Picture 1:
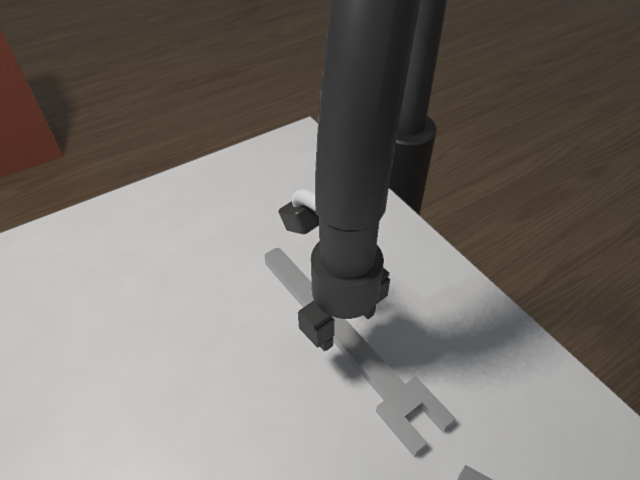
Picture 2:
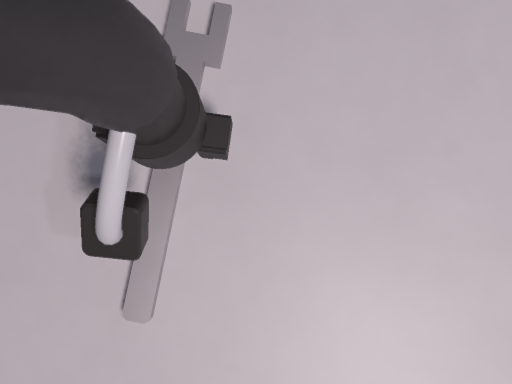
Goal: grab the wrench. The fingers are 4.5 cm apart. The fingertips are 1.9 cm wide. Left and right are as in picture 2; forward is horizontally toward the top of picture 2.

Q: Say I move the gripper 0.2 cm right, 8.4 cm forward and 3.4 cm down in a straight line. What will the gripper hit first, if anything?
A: The wrench
